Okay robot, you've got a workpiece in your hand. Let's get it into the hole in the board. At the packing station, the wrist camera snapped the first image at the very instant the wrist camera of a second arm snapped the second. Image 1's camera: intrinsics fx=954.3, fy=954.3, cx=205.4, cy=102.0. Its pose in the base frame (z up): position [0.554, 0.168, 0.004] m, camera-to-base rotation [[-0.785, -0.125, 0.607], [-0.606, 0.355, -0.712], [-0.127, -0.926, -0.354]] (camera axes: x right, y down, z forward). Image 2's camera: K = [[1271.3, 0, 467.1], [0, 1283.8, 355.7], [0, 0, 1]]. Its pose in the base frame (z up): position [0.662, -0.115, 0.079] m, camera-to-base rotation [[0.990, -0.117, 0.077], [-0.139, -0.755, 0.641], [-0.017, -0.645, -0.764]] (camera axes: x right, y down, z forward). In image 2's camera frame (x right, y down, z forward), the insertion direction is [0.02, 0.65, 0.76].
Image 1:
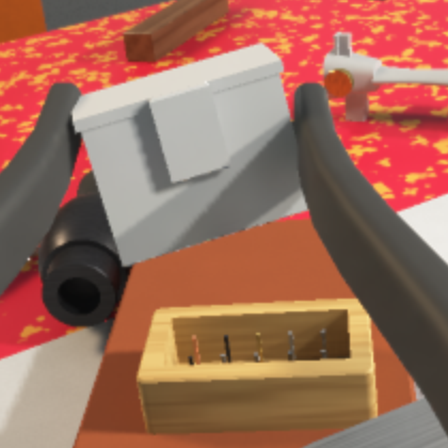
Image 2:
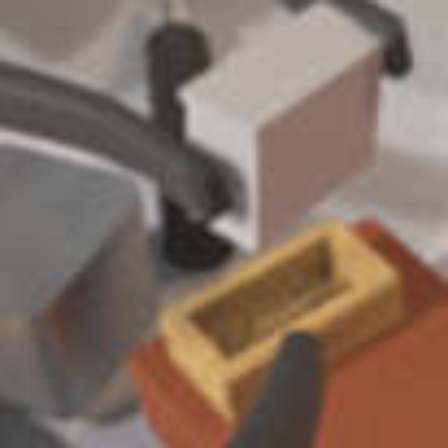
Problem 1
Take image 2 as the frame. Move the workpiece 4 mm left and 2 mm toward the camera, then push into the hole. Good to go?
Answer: Not yet. Swing the workpiece's top 9 degrees left, pivoting on its bottom. Twist it 16 degrees clockwise, as seen from its top. Then make that move, and guide it straight in.

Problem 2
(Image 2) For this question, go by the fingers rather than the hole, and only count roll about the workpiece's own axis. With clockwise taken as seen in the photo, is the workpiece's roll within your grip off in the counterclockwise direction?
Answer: Yes

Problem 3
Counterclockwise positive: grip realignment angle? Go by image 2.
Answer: -10°

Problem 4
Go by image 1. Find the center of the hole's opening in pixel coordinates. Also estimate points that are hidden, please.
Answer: (256, 337)

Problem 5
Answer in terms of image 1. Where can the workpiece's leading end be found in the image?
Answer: (212, 222)

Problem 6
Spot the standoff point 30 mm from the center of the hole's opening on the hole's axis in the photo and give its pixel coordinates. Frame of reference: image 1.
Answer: (237, 189)

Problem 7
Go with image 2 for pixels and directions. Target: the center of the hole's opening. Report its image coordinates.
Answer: (280, 294)

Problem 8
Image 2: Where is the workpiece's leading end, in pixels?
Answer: (285, 187)

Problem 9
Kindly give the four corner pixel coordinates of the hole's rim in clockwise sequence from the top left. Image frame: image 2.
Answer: (184, 315), (328, 232), (374, 274), (227, 362)

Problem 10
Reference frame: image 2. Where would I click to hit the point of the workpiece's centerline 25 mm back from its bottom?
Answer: (289, 70)

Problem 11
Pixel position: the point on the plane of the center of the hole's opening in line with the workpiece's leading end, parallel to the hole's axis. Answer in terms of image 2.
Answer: (301, 281)

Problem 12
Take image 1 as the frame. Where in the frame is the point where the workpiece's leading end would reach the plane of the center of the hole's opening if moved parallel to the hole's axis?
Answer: (228, 338)
